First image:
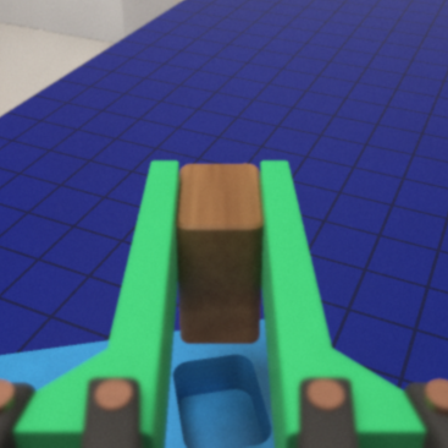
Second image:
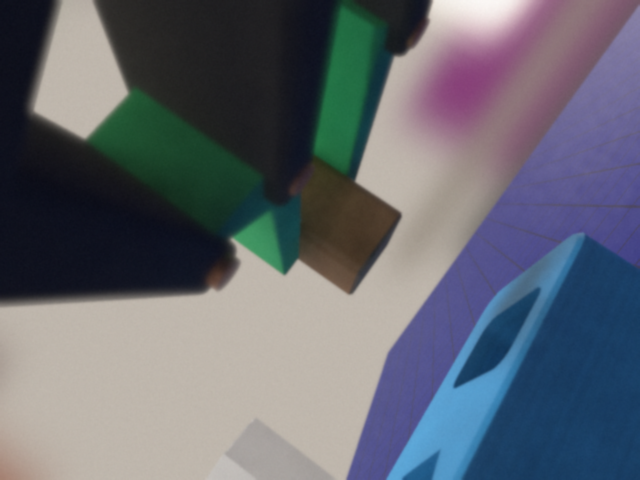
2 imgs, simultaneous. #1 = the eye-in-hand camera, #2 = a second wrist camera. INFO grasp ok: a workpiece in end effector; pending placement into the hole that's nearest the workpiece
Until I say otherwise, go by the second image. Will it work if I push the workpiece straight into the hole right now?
Not yet. Twist the workpiece 11° counterclockwise, as seen from its tail end. Then guide it straight in.
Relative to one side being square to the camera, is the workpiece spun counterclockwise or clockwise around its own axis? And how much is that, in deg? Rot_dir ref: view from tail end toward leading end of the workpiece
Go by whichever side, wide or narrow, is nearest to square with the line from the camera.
17° counterclockwise
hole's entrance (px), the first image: (220, 400)
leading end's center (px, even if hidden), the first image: (219, 307)
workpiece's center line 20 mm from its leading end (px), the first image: (219, 234)
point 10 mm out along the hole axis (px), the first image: (220, 372)
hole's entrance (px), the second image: (494, 340)
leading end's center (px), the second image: (375, 257)
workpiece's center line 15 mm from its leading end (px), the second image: (320, 220)
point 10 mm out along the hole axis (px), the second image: (455, 312)
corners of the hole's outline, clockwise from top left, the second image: (488, 321), (546, 280), (501, 365), (448, 392)
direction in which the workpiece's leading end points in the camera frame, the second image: [0.81, 0.56, -0.15]
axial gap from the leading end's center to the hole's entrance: 0.0309 m
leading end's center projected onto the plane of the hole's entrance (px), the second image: (494, 340)
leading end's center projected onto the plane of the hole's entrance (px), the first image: (220, 400)
